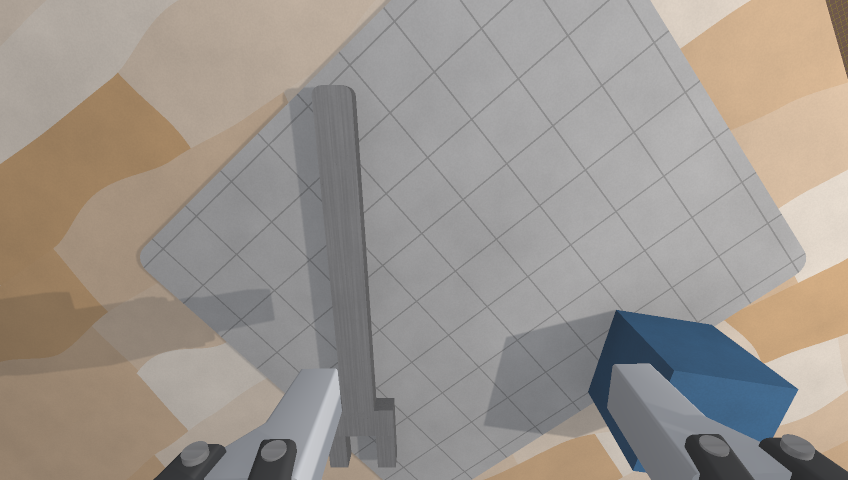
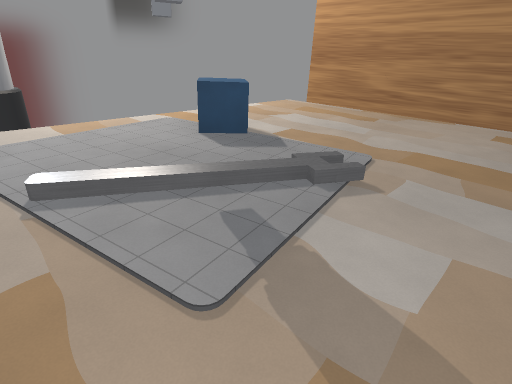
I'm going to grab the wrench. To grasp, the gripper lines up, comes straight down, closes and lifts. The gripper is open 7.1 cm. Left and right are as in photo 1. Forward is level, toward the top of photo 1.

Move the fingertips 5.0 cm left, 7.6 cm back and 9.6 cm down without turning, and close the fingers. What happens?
It's held firmly, and lifts cleanly.

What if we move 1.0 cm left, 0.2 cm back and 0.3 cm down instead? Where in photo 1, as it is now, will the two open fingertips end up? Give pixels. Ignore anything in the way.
[306, 390] and [567, 386]

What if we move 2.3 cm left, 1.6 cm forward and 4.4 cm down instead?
[299, 271] and [497, 267]

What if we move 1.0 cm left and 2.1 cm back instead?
[309, 452] and [563, 449]

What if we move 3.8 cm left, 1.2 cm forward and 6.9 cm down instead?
[283, 258] and [451, 254]
